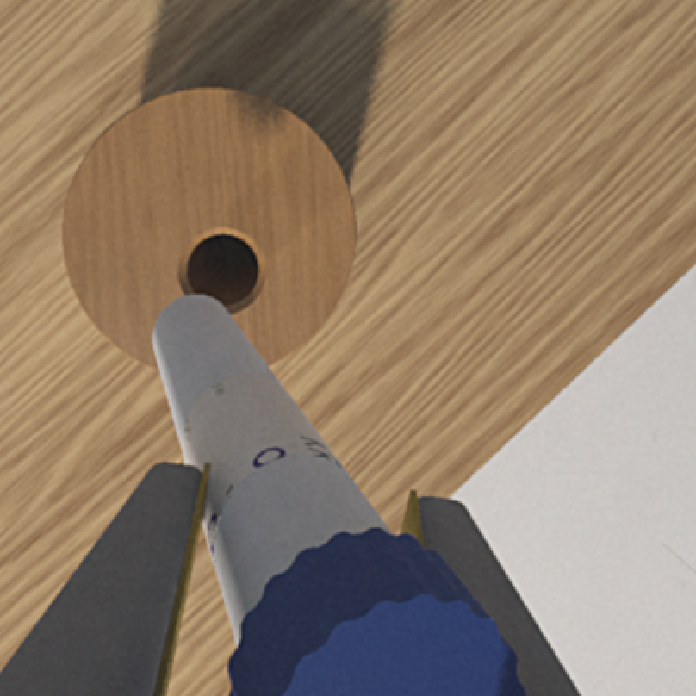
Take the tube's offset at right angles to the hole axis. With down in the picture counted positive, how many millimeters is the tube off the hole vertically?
5 mm

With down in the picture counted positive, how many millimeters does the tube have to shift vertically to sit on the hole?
-5 mm

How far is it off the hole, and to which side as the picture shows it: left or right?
3 mm to the left

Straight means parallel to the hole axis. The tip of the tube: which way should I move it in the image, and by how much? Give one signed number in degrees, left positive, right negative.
-15.9°

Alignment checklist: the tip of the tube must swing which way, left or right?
right

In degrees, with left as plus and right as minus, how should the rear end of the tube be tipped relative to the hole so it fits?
+15.9°
